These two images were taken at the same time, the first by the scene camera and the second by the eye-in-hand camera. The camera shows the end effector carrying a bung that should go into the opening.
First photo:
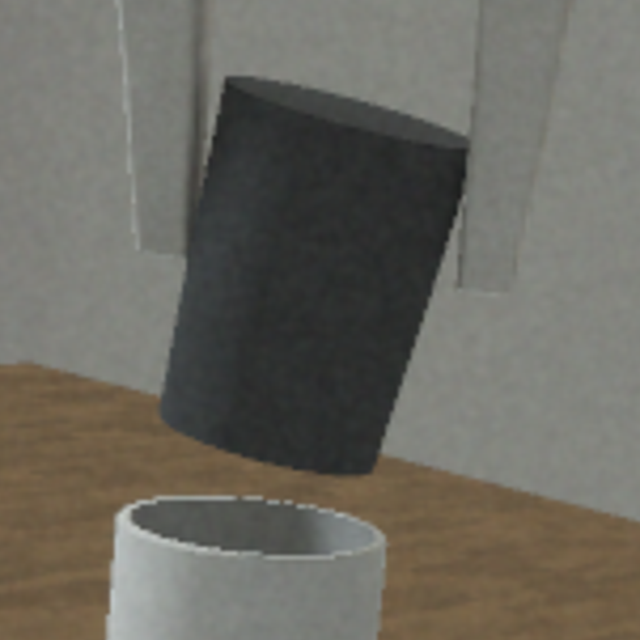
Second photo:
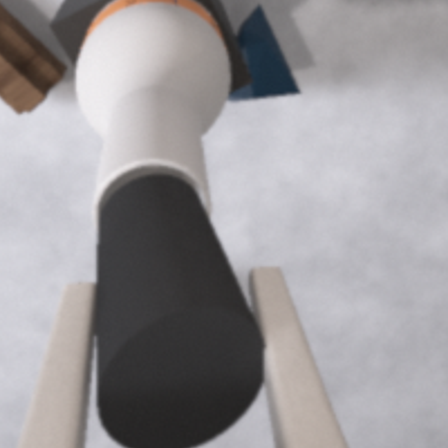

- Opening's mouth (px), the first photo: (252, 525)
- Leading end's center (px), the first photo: (266, 440)
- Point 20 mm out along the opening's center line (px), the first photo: (267, 356)
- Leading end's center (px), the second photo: (151, 221)
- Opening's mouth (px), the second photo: (152, 212)
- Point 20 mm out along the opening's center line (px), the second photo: (151, 276)
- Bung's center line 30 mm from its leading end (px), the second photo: (175, 332)
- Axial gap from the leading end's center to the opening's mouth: 9.2 mm
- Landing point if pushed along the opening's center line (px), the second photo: (151, 195)
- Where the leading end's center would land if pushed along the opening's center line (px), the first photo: (259, 517)

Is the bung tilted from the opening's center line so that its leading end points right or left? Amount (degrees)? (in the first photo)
Left, 9°

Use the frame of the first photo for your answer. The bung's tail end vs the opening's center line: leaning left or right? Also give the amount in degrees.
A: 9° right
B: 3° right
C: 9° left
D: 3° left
A

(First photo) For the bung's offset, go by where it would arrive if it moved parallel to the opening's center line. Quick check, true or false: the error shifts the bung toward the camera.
False
